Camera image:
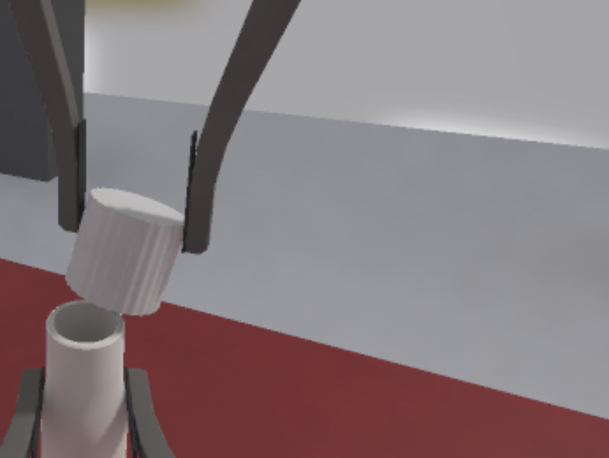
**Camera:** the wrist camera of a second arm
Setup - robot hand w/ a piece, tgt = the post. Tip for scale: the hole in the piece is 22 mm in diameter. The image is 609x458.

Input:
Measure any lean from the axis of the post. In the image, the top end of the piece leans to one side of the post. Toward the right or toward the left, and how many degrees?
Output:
Toward the right, 15°
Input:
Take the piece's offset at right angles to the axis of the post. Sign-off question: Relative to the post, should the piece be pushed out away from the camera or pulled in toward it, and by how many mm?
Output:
In toward the camera, 8 mm
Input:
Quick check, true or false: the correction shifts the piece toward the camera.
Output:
True
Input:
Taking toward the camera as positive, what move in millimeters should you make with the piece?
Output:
8 mm
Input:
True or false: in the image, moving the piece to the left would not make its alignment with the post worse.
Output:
True
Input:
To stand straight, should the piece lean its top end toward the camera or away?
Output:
toward
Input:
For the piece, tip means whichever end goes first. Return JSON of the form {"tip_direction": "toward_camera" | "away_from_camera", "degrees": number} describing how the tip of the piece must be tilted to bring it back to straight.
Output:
{"tip_direction": "away_from_camera", "degrees": 9}
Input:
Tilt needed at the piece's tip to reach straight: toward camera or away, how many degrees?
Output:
Away, 9°
